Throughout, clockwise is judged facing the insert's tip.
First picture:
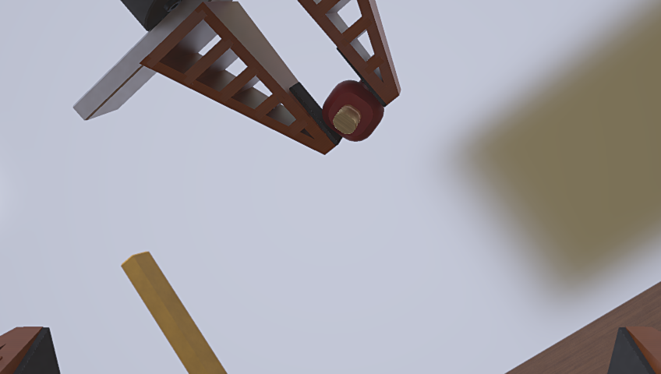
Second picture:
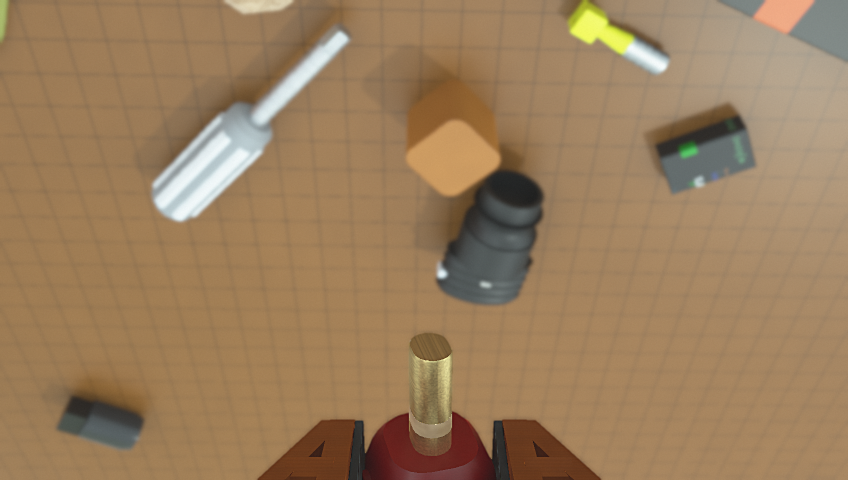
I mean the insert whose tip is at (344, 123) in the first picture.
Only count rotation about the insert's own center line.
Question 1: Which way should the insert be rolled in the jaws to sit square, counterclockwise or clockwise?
Clockwise

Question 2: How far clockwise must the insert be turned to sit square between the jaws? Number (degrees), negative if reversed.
15.0
